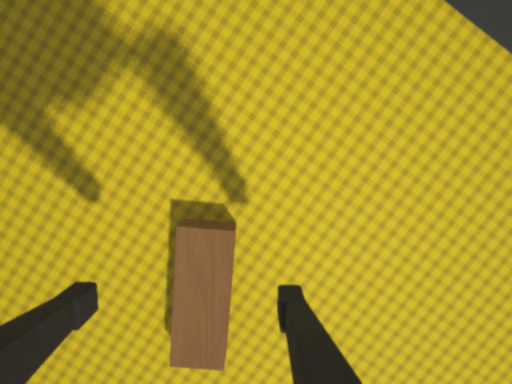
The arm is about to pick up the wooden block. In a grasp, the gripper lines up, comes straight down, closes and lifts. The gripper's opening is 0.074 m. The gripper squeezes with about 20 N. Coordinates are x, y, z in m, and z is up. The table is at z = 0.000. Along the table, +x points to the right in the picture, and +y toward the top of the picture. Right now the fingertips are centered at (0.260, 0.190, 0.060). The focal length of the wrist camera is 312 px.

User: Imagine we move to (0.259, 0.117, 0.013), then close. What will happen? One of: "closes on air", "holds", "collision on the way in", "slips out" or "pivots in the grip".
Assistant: closes on air
